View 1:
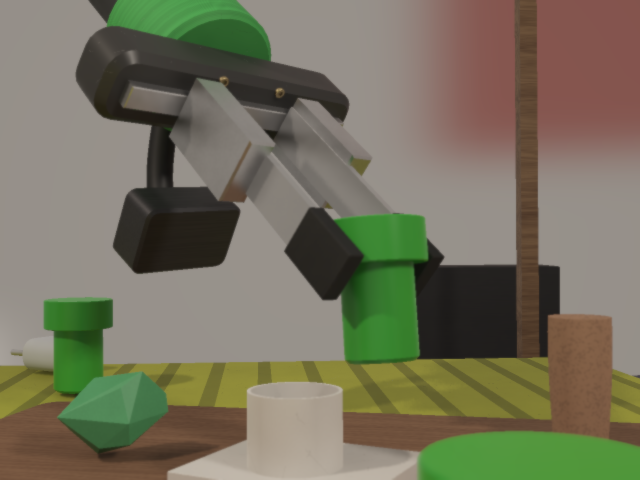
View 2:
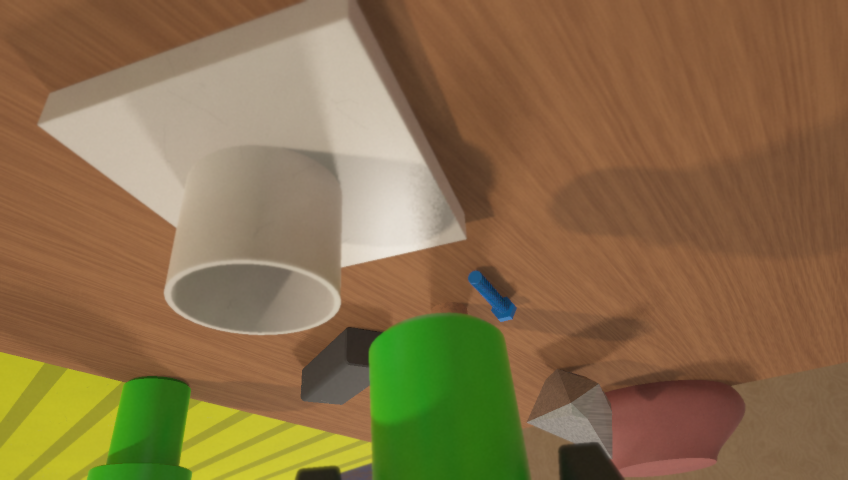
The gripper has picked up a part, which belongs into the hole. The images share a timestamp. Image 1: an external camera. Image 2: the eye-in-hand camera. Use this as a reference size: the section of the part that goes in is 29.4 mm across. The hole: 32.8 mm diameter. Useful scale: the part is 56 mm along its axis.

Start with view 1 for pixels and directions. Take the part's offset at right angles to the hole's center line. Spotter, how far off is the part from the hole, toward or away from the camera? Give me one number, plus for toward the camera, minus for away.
-20.0 mm

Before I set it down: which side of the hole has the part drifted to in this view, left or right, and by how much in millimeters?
Right, 33.2 millimeters

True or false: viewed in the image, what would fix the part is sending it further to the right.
False

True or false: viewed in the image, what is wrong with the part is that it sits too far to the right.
True

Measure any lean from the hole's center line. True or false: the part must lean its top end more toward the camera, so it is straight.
True

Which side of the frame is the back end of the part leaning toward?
Left
